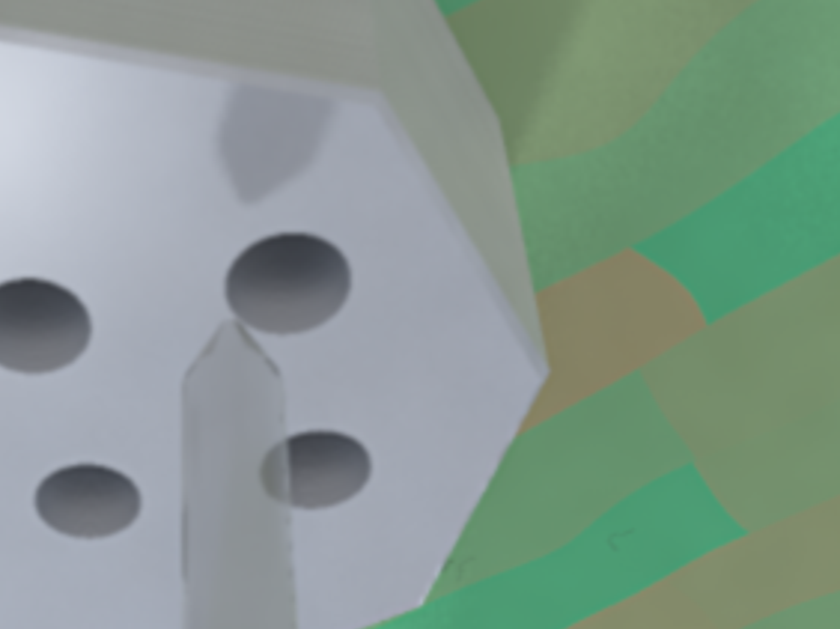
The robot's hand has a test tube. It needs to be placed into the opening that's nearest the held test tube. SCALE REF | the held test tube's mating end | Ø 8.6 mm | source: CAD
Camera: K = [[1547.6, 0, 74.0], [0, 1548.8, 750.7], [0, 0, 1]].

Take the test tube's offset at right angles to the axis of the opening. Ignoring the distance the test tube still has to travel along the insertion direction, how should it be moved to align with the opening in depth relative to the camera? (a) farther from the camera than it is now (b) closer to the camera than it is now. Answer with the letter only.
a
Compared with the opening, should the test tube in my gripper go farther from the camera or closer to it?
It should go farther from the camera.
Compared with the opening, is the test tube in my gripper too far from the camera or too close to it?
It's too close to the camera.
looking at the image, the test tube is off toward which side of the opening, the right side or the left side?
the left side
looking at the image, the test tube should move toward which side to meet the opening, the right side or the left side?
the right side
